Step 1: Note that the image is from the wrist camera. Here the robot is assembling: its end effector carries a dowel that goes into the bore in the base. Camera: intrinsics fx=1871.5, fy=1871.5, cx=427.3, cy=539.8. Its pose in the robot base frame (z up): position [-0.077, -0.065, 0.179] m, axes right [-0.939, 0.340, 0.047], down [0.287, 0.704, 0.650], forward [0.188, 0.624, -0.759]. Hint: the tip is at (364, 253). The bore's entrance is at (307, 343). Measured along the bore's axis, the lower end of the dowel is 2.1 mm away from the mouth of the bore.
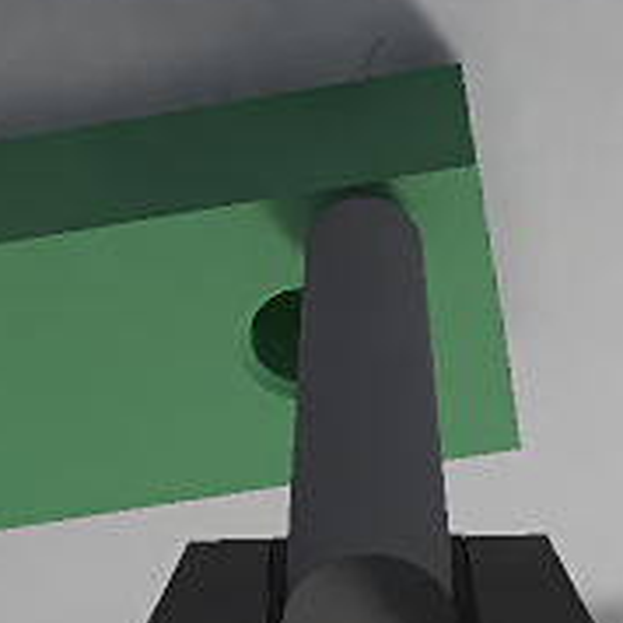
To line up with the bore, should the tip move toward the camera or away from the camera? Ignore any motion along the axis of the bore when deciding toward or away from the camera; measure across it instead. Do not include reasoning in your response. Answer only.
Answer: Away

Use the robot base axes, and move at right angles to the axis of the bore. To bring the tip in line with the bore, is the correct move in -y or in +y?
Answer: +y

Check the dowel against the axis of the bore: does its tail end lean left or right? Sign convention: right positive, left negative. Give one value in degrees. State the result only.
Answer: -1

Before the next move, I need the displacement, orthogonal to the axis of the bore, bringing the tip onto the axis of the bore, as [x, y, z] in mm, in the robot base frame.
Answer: [9.7, 9.0, 0.0]

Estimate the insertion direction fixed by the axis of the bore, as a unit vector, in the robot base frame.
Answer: [0.00, 0.00, -1.00]

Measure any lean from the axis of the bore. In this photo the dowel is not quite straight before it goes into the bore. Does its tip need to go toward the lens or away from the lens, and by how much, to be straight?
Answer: Toward the lens, 11°

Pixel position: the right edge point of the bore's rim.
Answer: (364, 342)

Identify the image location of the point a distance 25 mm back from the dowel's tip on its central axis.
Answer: (366, 360)

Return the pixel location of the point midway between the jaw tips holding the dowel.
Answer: (369, 564)

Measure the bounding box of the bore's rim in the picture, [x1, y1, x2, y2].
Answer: [249, 294, 364, 389]

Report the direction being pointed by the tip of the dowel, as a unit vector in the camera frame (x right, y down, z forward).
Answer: [-0.03, -0.50, 0.87]

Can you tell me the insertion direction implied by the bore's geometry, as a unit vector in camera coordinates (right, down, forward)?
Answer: [-0.05, -0.65, 0.76]

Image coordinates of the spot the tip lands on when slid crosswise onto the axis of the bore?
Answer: (307, 355)

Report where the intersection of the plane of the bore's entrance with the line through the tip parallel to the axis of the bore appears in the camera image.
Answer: (364, 242)

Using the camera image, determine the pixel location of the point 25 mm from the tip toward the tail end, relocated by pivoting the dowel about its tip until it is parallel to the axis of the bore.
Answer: (370, 407)

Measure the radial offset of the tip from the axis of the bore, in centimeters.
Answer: 1.3
